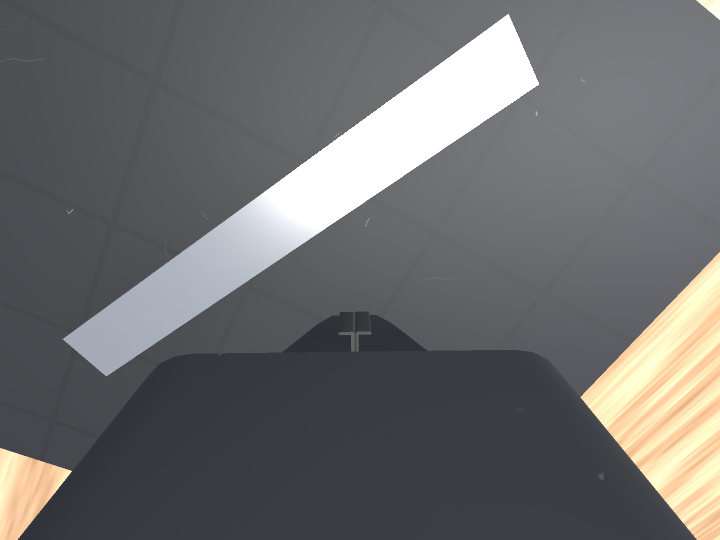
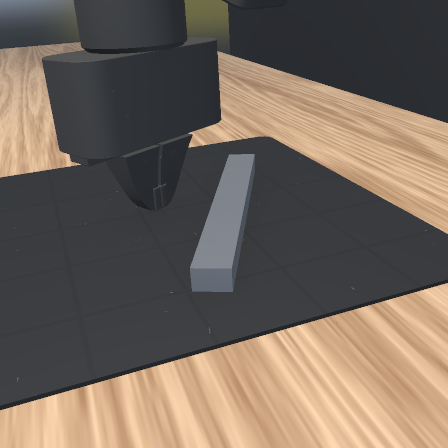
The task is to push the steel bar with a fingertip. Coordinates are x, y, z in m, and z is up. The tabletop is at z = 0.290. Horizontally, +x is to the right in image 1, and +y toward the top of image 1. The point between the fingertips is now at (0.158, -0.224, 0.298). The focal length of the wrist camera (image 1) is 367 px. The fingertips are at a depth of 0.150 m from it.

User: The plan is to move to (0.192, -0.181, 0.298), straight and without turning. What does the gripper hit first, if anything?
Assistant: Nothing

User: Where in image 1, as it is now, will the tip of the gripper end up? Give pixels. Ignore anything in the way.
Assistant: (444, 229)

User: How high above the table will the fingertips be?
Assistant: 0.008 m

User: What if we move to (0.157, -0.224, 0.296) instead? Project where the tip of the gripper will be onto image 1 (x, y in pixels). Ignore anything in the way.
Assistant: (350, 327)

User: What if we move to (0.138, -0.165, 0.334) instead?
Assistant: (275, 205)

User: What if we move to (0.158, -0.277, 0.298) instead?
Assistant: (355, 429)

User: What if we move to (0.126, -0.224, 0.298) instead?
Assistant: (274, 330)
